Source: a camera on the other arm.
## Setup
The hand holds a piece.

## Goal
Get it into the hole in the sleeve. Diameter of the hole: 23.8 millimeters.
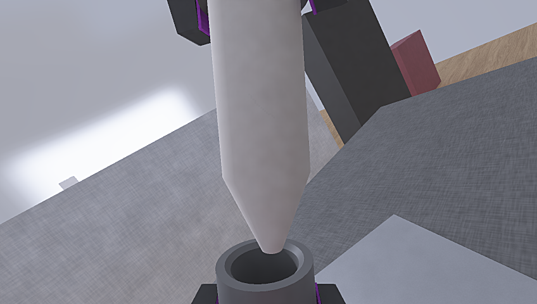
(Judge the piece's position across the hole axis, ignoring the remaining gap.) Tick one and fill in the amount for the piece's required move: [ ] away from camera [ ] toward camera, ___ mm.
Away from camera, 20 mm
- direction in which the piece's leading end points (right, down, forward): [0.07, 1.00, 0.07]
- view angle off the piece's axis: 63 degrees
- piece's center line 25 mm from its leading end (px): [264, 150]
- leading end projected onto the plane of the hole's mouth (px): [276, 299]
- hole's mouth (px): [264, 258]
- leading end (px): [272, 248]
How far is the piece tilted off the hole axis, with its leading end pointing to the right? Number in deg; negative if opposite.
-1
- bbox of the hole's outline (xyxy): [230, 242, 298, 280]
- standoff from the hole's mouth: 14 mm
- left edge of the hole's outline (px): [230, 262]
